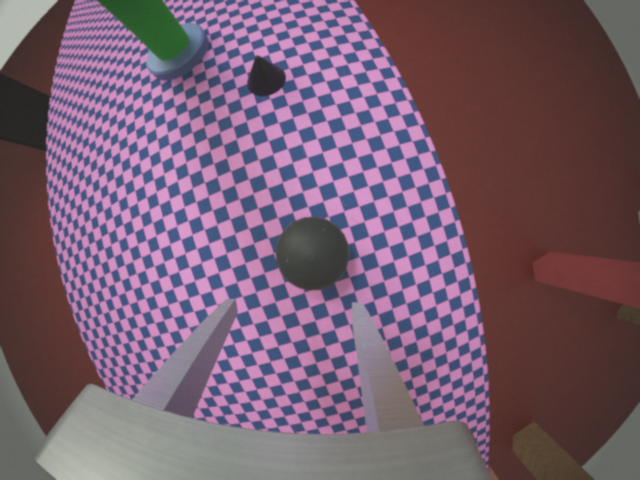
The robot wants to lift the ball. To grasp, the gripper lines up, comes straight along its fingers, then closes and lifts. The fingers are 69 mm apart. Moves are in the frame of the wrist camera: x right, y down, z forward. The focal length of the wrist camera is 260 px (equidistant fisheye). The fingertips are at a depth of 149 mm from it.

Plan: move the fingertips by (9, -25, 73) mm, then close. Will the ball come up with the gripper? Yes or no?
Yes

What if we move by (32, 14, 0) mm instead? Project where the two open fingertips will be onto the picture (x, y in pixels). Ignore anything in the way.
(289, 329) and (402, 328)

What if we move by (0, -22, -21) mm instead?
(223, 274) and (357, 277)

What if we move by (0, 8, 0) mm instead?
(237, 318) and (351, 322)

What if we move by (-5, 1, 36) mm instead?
(245, 294) and (338, 297)
